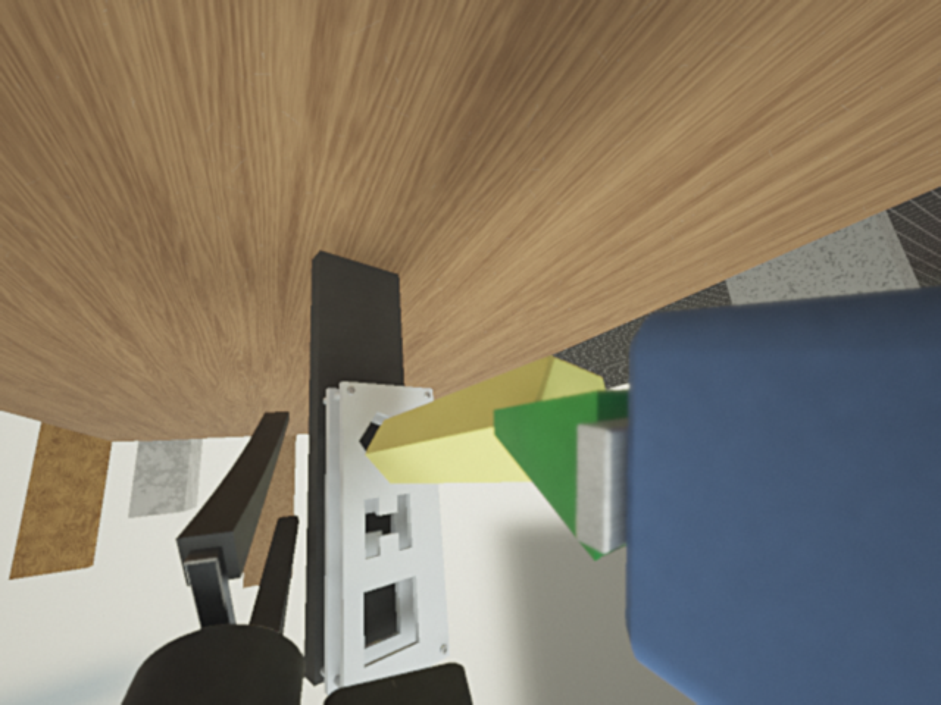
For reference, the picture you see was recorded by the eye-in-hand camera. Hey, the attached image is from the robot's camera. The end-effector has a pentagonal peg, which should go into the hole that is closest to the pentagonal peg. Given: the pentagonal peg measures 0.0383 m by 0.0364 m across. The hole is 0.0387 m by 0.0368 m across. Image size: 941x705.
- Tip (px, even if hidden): [395, 450]
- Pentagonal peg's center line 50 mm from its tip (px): [434, 442]
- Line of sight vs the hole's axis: 31.1 degrees
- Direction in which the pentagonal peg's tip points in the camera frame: [-0.53, 0.27, 0.81]
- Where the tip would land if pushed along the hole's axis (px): [377, 453]

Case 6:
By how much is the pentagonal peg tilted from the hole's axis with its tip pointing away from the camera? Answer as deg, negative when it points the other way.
+9.1

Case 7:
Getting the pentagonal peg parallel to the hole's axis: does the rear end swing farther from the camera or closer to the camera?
Farther

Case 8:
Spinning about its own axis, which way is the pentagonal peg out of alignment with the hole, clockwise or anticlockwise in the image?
It's out anticlockwise.

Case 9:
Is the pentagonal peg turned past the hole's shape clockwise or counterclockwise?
counterclockwise

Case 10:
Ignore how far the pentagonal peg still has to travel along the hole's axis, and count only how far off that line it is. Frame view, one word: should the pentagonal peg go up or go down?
up

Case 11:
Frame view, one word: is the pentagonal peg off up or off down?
down

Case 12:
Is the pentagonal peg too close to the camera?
Yes.

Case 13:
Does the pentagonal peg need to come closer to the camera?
No.
